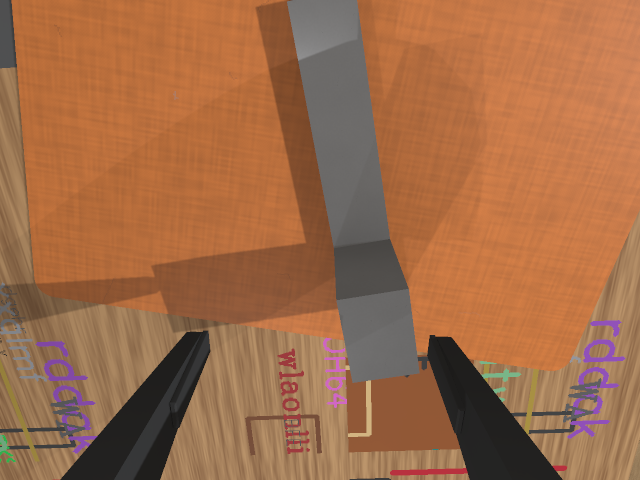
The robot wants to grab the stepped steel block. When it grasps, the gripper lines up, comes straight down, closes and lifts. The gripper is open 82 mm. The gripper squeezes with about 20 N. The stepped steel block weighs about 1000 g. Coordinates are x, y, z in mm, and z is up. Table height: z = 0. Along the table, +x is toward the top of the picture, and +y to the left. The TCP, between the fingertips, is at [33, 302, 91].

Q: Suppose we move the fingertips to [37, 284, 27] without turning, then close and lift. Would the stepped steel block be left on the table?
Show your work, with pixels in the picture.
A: Open fingertips: [276, 260] and [437, 263]
Their height above the table: 27 mm
Way in: clear.
The fingers overlap it by 40 mm from their tips.
Width at the pads: 31 mm
Once gripped, the pads press on it about 5° from head-on.
Weight: about 1000 g
Center of mass: [363, 249], 5 mm horizontally from the middle of where it's gripped
The pads can hold that.
Answer: No.
